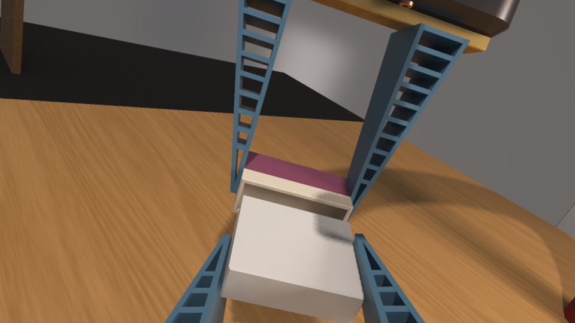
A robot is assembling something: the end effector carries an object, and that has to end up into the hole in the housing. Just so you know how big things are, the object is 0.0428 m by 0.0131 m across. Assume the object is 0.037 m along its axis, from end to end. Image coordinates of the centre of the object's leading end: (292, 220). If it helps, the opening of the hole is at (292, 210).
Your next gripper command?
It's lined up and straight, so guide it straight in.
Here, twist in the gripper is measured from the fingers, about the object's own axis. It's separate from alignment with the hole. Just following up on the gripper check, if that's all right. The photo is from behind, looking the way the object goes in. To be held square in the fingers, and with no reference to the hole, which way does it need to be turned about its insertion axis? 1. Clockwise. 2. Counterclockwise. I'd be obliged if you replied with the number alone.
2
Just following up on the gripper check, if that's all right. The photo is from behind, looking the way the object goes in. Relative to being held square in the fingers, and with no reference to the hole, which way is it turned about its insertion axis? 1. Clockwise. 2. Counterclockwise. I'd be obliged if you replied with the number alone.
1
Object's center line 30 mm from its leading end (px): (292, 280)
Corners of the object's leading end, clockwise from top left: (244, 195), (347, 222), (336, 243), (237, 219)
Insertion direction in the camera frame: [0.00, -0.48, 0.88]
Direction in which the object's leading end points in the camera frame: [0.00, -0.48, 0.88]
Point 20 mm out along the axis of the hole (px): (292, 243)
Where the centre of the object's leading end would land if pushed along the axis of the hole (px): (292, 209)
